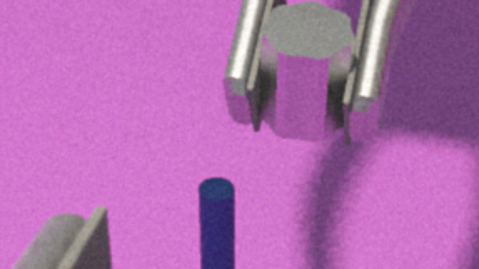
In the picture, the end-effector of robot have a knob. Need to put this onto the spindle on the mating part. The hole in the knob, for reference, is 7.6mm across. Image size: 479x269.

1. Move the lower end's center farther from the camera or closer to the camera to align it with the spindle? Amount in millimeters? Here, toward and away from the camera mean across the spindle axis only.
Farther, 6 mm

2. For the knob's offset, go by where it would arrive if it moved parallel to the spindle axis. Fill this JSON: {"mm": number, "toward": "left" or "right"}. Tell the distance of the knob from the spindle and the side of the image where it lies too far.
{"mm": 16, "toward": "right"}

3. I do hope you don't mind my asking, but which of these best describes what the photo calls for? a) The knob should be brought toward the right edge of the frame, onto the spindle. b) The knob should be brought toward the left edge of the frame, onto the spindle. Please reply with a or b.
b

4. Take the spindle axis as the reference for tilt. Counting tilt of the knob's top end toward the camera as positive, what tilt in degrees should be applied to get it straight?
-4°

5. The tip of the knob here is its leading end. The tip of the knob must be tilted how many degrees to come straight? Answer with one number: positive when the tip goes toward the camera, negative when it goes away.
+4°

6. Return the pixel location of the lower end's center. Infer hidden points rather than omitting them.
(303,113)

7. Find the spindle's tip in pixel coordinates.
(216,188)

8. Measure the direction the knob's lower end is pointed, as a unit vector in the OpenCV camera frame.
[-0.08, 0.69, 0.72]

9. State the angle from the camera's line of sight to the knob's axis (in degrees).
49 deg

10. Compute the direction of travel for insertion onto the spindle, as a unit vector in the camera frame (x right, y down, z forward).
[-0.06, 0.73, 0.68]

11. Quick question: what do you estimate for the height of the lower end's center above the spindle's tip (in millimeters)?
24 mm

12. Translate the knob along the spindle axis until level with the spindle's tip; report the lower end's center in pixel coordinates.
(299,210)
